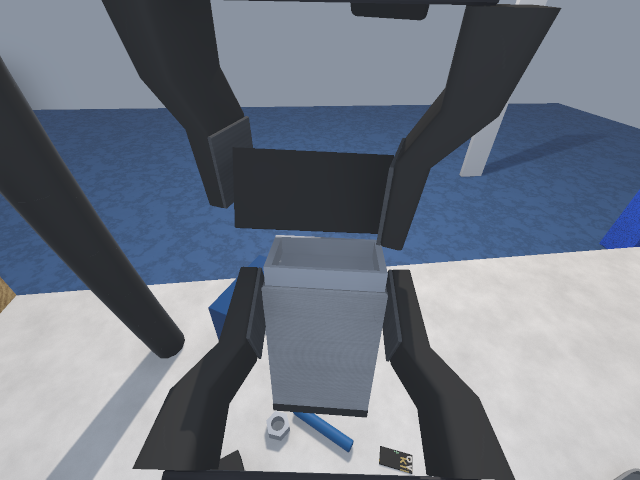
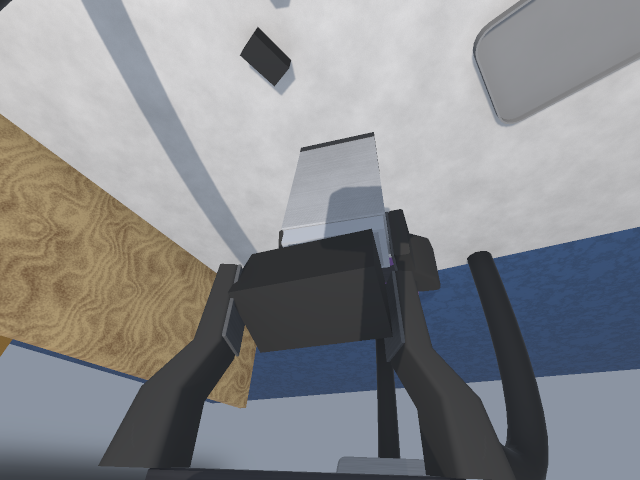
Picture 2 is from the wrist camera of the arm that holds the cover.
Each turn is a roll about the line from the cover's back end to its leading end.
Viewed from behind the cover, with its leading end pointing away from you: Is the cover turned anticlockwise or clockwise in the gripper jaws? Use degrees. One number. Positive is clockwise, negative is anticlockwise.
-19
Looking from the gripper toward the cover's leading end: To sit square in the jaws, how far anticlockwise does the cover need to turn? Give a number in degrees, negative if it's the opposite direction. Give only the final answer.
-19
